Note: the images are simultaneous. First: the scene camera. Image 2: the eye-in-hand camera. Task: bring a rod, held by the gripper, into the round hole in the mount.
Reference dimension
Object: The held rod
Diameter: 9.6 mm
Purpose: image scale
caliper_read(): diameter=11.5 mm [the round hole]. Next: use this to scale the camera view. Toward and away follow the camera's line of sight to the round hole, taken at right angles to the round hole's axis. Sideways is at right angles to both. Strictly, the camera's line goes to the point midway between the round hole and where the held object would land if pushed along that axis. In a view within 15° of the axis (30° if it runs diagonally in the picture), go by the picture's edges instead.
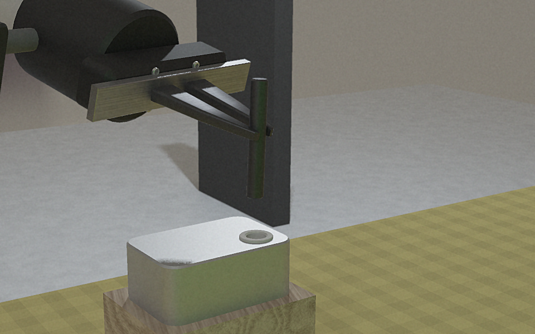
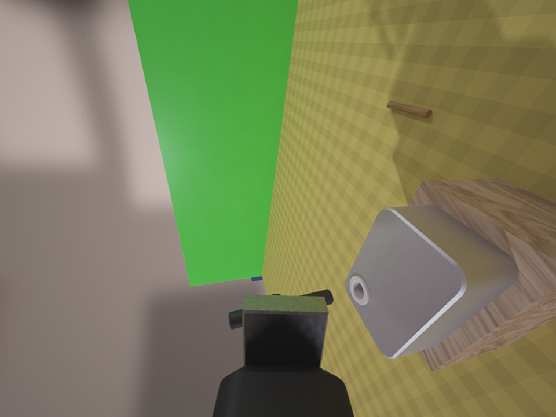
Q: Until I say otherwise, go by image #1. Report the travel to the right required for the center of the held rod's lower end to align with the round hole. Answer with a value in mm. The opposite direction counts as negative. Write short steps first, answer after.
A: Tip at [254, 197], round hole at [256, 235]
Gap along the axis ≈ 21.8 mm
Pushed straight in, it lands at [254, 234]
Its miss has a component of 1.5 px to the left
Scale that way ≈ 1.77 px/mm
Offset = 1.5 / 1.77 = 0.8 mm
=> +0.8
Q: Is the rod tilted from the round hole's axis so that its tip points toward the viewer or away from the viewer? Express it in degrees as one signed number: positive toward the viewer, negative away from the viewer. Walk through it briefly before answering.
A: If it were straight, the rod would be seen about 73° from end-on
It's seen about 76° from end-on
Its back end leans 76 - 73 = 3° away from the viewer, so its tip points toward the viewer
=> +3
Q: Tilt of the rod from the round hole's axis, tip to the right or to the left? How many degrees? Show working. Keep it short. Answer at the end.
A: Tip at [254, 197]
50 mm back along its center line: [258, 109]
If it were straight, that would be at [255, 109]
The difference has a component of 3.3 px to the right
At about 1.84 px/mm, that's 3.3 / 1.84 = 1.8 mm
Its back end leans asin(1.8 / 50) = 2° that way, so its tip points to the left
=> 2° left
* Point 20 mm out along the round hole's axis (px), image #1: [256, 201]
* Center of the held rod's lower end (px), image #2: [330, 296]
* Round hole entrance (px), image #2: [357, 290]
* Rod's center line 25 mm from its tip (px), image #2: [295, 304]
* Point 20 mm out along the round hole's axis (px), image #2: [332, 295]
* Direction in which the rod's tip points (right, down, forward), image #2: [0.96, -0.12, 0.25]
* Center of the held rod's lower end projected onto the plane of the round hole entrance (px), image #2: [358, 291]
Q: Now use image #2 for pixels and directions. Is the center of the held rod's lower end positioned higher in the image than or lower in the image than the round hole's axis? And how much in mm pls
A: 0.6 mm lower
